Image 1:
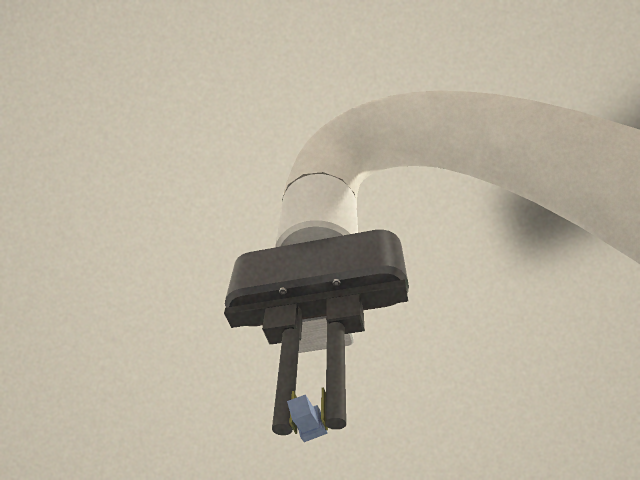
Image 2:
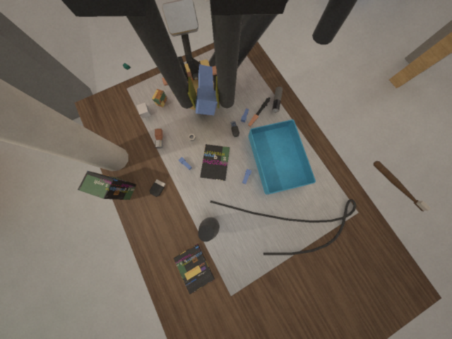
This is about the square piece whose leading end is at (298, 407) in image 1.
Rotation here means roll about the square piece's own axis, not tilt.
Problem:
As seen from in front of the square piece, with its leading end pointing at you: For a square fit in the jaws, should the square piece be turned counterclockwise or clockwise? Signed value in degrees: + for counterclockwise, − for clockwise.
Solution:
-15
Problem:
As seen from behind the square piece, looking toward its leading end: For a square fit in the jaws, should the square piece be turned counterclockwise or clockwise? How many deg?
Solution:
15° counterclockwise
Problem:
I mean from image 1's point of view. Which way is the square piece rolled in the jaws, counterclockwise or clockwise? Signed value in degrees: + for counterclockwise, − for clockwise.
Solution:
15
